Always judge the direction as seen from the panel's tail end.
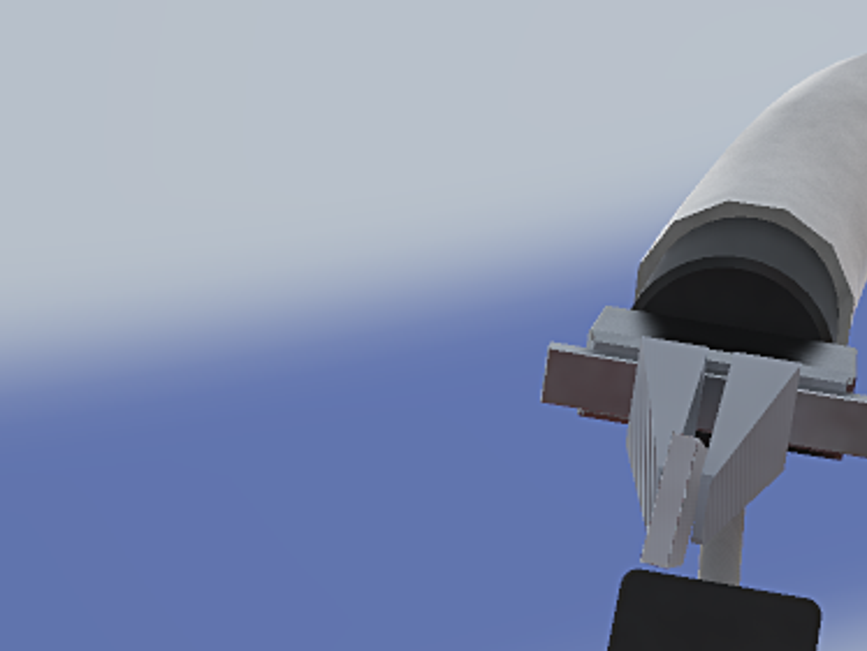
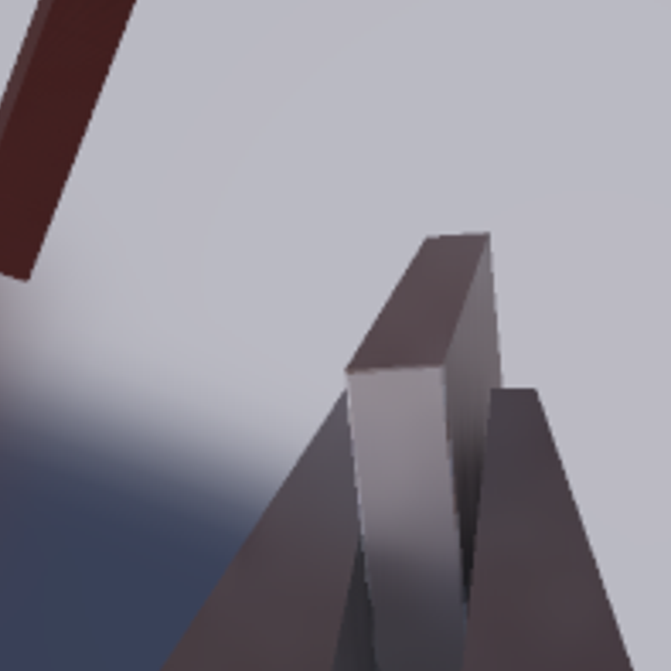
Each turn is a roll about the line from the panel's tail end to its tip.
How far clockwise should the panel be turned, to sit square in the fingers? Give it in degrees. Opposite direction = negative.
+4.1
